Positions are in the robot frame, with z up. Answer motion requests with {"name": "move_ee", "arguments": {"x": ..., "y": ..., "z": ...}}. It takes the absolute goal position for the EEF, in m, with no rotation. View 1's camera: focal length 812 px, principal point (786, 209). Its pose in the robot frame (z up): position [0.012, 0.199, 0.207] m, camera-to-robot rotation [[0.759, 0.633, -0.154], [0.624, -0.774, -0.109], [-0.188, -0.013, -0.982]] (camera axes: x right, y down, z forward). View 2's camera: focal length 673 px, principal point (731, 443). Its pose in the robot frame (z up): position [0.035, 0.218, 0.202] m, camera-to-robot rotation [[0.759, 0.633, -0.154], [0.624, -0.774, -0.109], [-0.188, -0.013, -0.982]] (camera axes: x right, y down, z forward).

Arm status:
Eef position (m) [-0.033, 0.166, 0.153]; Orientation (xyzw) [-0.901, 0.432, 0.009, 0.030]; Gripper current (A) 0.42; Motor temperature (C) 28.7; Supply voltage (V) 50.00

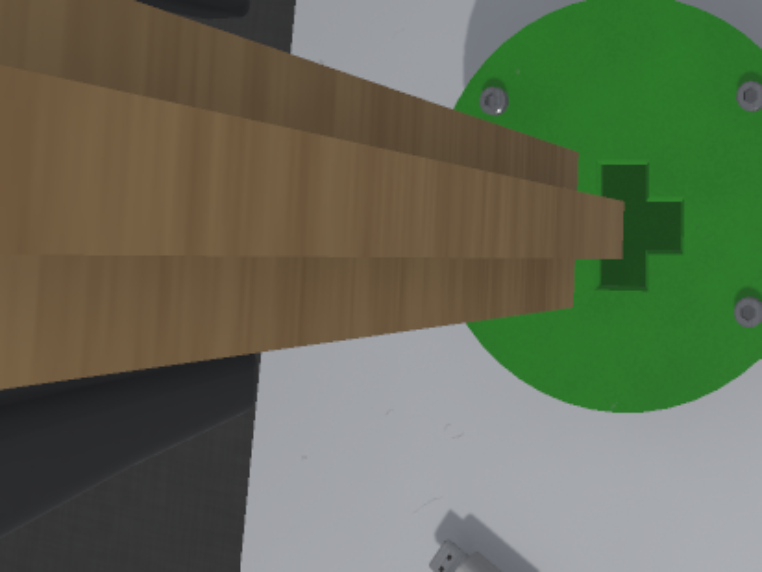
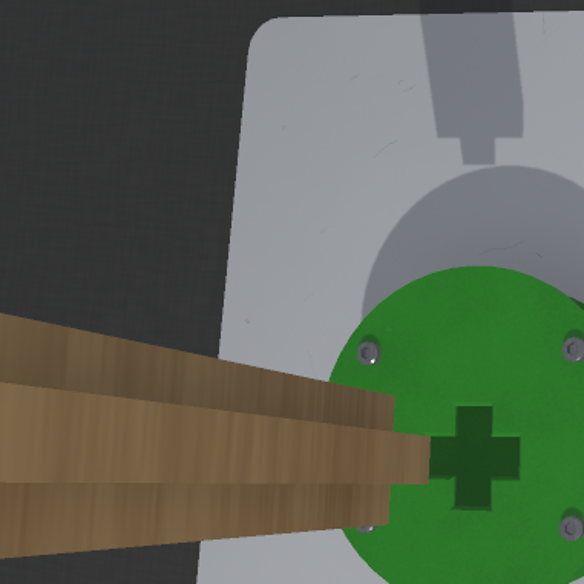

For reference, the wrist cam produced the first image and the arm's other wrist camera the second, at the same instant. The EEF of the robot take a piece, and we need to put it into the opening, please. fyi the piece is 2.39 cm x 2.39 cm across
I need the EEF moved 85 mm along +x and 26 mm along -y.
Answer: {"name": "move_ee", "arguments": {"x": 0.052, "y": 0.140, "z": 0.153}}
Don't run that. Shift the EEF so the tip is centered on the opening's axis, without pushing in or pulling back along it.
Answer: {"name": "move_ee", "arguments": {"x": -0.037, "y": 0.163, "z": 0.153}}
